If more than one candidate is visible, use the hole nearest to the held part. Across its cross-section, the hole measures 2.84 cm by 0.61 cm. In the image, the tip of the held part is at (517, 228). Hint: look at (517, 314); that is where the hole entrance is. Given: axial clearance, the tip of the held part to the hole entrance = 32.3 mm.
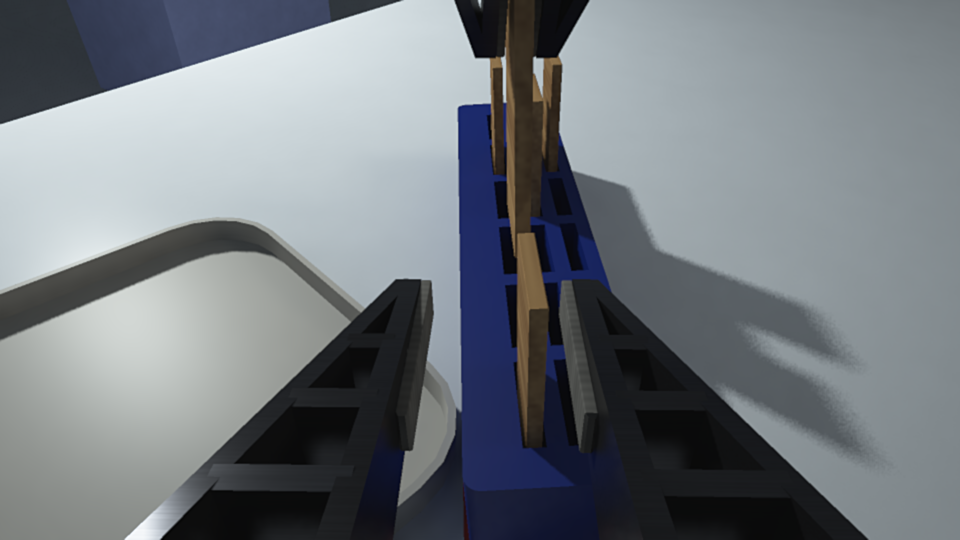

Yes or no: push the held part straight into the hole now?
Yes. It's lined up and straight, so slide it straight in.
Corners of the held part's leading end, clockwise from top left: (507, 203), (520, 203), (529, 257), (514, 257)
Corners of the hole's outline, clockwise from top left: (504, 285), (523, 284), (532, 346), (511, 347)
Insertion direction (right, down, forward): [0.04, 0.78, 0.63]
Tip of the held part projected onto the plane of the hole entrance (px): (517, 313)
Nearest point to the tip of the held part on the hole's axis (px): (518, 229)
